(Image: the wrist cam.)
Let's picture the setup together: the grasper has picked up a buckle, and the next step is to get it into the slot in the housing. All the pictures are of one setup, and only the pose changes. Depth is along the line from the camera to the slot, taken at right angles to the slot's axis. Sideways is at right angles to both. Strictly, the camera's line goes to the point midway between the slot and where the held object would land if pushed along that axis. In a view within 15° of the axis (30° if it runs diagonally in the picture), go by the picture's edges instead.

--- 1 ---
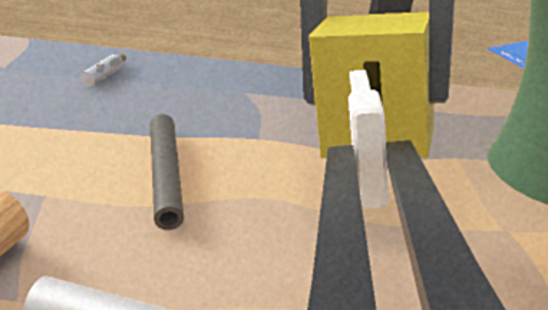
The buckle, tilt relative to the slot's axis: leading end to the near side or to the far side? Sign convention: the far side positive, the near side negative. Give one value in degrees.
6
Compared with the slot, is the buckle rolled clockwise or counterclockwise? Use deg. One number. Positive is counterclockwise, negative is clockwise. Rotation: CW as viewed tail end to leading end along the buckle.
0
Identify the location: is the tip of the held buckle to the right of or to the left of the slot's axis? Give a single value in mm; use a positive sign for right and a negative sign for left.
-2.7
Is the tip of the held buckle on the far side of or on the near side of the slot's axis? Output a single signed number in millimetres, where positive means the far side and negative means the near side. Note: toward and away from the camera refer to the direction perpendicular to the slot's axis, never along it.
-0.5
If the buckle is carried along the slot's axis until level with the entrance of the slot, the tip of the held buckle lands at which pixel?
(366, 91)

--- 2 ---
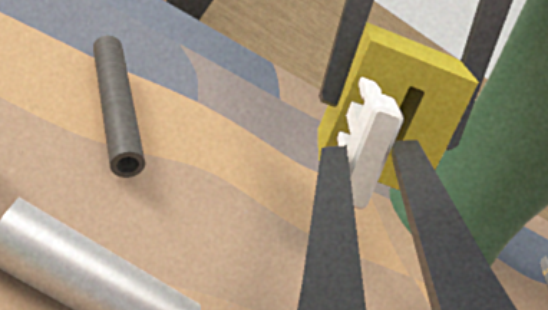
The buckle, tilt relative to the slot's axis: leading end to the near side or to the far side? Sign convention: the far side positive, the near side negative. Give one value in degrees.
2
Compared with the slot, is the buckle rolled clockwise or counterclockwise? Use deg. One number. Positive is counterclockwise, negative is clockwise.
2
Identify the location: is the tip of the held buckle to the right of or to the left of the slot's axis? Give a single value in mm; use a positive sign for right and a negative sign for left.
-11.9
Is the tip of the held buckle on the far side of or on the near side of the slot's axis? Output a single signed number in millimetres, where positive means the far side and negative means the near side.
-8.7
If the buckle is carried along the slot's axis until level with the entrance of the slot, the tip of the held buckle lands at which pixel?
(355, 107)

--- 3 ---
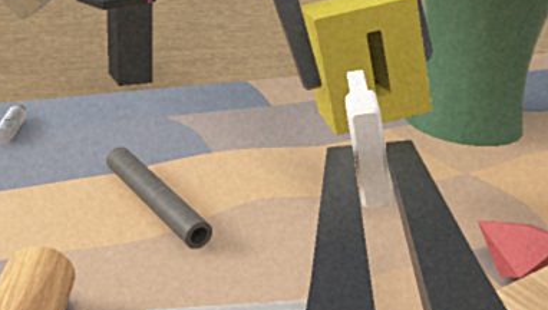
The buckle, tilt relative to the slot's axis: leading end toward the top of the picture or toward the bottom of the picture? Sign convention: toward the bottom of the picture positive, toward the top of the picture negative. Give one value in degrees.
-2
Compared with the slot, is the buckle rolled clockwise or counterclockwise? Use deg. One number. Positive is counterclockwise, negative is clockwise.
-1
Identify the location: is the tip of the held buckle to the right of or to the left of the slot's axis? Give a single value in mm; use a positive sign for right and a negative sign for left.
-14.0
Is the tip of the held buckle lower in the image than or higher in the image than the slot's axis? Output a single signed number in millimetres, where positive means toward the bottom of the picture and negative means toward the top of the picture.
4.7
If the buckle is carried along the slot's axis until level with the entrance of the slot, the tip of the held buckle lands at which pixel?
(337, 80)

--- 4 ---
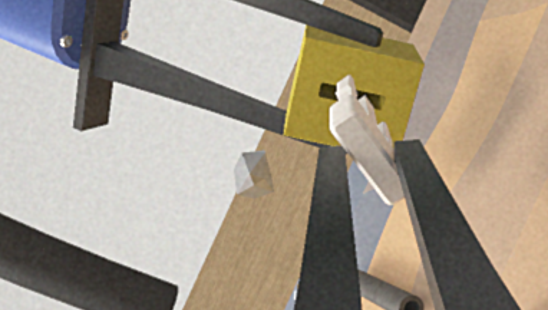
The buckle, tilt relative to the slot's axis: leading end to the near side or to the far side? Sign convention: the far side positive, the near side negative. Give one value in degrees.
1
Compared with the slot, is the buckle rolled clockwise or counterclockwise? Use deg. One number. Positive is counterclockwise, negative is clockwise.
-41
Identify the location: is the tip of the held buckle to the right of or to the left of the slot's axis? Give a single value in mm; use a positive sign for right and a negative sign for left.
2.8
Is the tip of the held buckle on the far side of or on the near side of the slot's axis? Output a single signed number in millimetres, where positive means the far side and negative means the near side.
-5.9
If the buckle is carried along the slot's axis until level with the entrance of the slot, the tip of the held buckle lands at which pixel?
(357, 78)
